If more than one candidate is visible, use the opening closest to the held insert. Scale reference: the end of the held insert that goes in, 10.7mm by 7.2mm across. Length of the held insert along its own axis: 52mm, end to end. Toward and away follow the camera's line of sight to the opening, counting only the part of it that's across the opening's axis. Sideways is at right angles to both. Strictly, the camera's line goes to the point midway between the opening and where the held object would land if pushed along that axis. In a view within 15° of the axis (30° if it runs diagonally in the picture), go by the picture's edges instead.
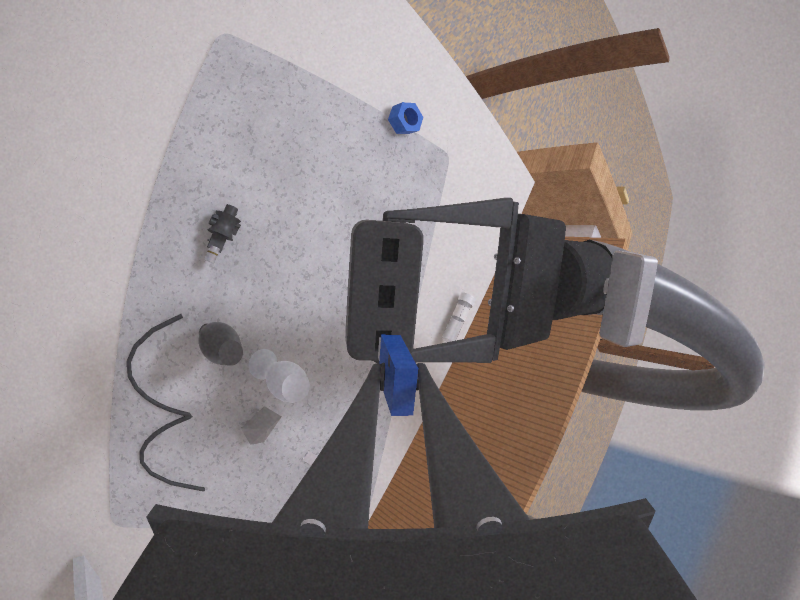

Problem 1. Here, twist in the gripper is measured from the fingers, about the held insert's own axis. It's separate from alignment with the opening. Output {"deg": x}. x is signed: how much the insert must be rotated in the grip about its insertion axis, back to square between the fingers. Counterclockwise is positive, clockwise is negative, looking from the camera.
{"deg": 5}
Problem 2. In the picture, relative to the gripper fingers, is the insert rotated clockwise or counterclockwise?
It's rotated clockwise.
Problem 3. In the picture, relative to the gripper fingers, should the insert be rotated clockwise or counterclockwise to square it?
It should be rotated counterclockwise.
